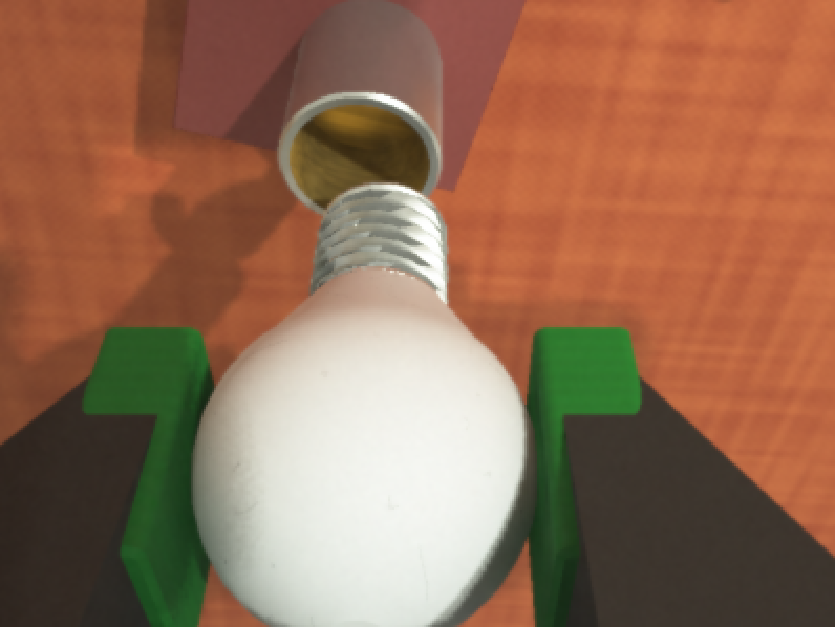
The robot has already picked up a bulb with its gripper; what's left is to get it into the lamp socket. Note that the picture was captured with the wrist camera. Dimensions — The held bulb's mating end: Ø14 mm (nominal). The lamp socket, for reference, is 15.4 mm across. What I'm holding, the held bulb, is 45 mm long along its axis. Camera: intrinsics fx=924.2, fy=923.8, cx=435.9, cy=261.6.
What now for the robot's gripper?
Move the bulb 3 mm left and 4 mm to the near side. Then guide it straight in.

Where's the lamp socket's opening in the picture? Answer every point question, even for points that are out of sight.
(359, 164)

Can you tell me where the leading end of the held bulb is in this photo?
(383, 229)

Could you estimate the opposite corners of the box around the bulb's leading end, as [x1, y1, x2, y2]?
[321, 180, 445, 274]

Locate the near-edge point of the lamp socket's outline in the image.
(364, 105)

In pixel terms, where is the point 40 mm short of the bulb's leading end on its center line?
(360, 568)

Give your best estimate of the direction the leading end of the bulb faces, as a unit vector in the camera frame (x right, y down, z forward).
[0.00, -0.67, 0.74]

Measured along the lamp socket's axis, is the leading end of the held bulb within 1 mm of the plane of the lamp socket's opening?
No

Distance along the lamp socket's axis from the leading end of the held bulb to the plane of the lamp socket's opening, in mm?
6 mm

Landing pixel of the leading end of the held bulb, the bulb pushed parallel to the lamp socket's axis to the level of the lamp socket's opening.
(385, 195)
